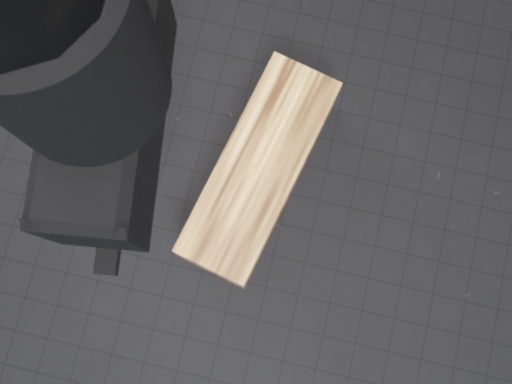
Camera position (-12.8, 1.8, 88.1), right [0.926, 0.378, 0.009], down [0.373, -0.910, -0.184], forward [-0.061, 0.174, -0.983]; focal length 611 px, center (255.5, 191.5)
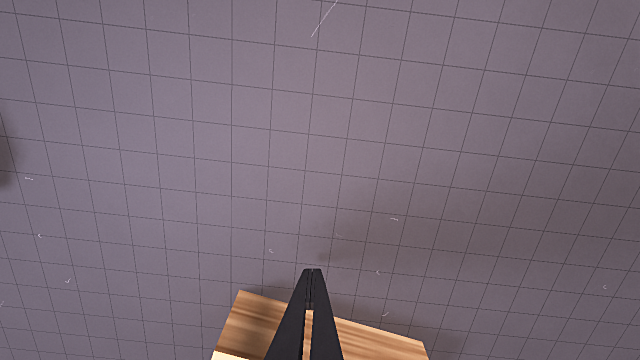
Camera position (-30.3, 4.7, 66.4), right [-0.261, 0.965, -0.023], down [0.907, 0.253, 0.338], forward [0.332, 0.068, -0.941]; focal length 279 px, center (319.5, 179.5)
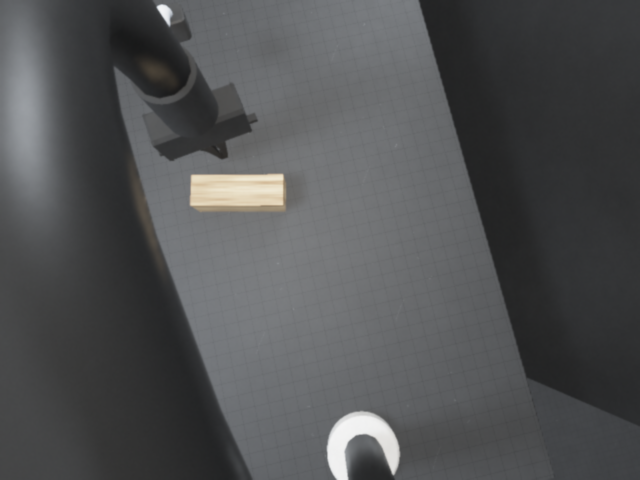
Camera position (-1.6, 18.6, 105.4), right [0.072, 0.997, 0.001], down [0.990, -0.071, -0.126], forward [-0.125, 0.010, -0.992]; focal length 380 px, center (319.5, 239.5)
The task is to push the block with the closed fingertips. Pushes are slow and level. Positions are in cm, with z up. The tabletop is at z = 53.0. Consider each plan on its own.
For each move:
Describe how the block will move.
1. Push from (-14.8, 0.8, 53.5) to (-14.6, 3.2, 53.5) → It slides along with almost no turn.
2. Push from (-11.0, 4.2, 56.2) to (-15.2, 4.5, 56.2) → It slides, and turns clockwise by about 15° (seen from above).
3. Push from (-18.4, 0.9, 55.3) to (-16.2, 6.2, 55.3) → It slides along with almost no turn.
